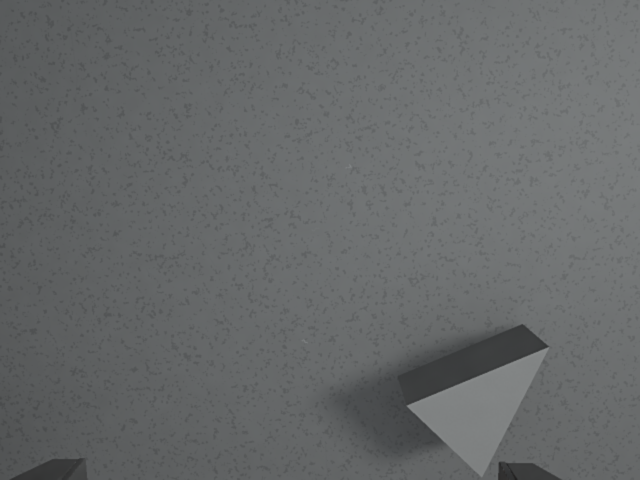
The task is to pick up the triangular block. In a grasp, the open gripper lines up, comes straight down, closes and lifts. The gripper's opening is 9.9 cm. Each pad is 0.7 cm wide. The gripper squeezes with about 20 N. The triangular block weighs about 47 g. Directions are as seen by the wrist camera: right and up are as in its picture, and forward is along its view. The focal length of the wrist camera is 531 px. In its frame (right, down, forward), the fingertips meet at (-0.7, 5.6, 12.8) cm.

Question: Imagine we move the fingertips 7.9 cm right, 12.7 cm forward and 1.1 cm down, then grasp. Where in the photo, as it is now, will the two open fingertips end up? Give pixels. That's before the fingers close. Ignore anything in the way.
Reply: (366, 378) and (573, 379)

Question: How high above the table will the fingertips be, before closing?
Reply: 1.5 cm

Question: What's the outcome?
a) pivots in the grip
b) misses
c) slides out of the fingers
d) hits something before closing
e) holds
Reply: e

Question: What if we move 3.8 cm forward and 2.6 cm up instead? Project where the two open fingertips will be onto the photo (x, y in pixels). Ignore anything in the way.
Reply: (140, 334) and (456, 335)

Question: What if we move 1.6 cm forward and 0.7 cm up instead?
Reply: (112, 420) and (478, 423)

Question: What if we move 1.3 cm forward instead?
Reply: (108, 449) and (481, 452)

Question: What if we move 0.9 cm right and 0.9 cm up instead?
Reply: (123, 435) and (534, 438)
